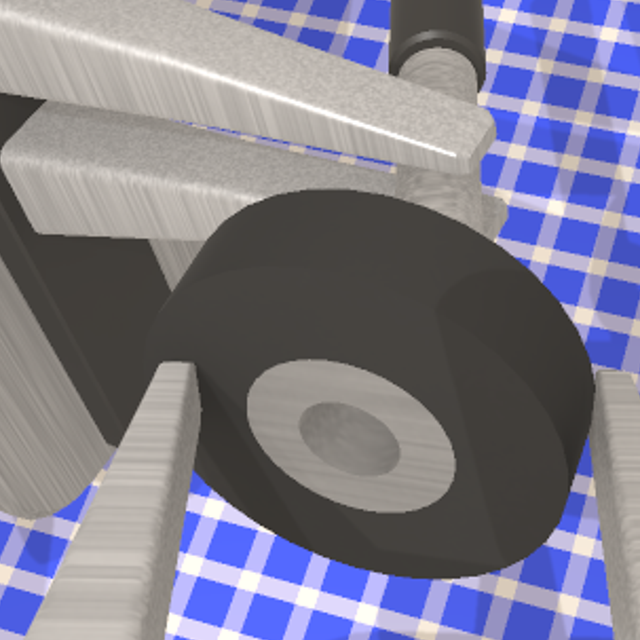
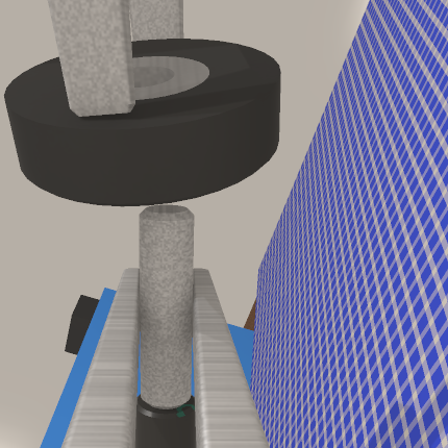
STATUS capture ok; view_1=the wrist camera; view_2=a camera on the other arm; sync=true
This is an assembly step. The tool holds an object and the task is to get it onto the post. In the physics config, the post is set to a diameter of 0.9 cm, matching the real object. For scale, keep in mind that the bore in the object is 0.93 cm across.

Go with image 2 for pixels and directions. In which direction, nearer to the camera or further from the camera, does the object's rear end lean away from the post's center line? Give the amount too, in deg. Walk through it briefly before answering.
If it were straight, the object would be seen about 84° from end-on
It's seen about 67° from end-on
Its rear end leans 84 - 67 = 17° nearer to the camera, so its leading end points further from the camera
Answer: nearer, 17°

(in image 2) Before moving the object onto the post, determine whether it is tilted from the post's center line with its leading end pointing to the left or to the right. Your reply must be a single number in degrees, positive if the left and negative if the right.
-5

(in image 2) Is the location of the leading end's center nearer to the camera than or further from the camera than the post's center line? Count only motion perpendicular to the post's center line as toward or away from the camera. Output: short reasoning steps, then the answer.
Image 2: leading end at (148,146), post at (166,208)
Image 1: leading end at (389,356), post at (439,290)
Let g be the gap along the axis, d the offset away from image 2's camera, and s the offset to the right in image 2
s ≈ -2.8 mm
In image 2 it looks 9.3 mm out along the axis: 0.98 g + 0.2 d = 9.3
In image 1 it looks -4.6 mm across the axis (right is positive): 0.99 d + 0.15 s = -4.6
Solving: g = 10.4 mm, d = -4.2 mm
Answer: nearer

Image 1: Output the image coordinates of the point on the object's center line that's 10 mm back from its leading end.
(351,435)

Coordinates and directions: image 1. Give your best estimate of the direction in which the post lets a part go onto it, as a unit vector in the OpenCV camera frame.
[0.01, -0.77, 0.64]

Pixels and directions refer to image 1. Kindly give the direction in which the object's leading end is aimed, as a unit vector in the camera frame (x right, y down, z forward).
[0.31, -0.71, 0.63]

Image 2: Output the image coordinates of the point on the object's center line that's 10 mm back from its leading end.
(142,80)

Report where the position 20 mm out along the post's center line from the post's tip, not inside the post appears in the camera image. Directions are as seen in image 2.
(167,79)

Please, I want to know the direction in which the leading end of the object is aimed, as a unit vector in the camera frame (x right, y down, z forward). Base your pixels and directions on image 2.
[0.08, 0.81, 0.58]

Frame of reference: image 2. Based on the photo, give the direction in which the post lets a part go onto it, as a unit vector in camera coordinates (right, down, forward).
[0.00, 0.95, 0.31]

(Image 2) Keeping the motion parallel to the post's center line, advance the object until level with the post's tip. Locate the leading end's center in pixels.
(149,214)

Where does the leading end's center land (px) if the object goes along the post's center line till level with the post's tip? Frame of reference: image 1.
(391,276)
